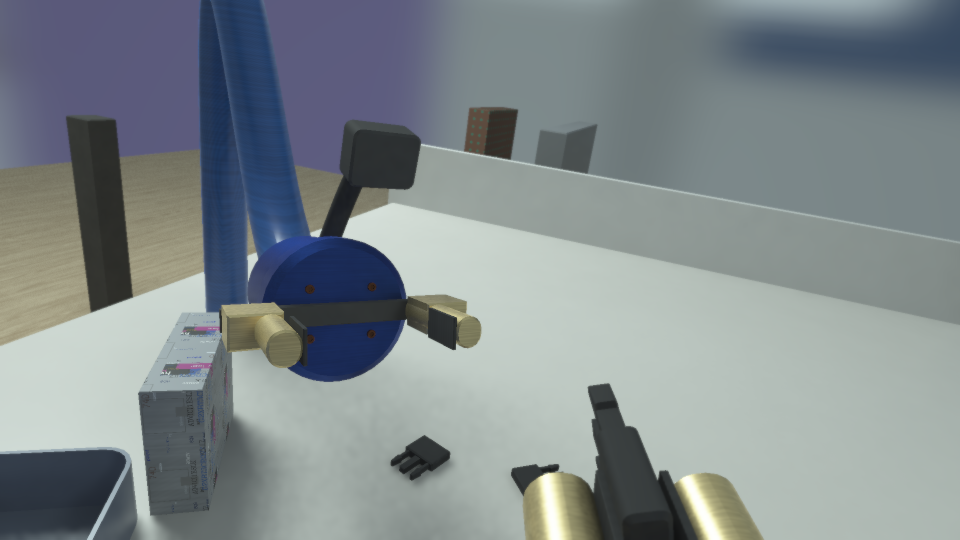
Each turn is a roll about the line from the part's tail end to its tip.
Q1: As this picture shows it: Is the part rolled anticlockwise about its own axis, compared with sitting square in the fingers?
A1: yes
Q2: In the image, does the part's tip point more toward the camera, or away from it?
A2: away
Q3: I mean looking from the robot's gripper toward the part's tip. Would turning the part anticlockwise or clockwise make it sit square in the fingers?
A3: clockwise
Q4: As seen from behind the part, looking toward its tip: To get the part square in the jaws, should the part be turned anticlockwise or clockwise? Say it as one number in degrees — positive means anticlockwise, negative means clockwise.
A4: -10
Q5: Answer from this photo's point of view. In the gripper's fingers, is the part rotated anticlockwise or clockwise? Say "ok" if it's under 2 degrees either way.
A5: anticlockwise
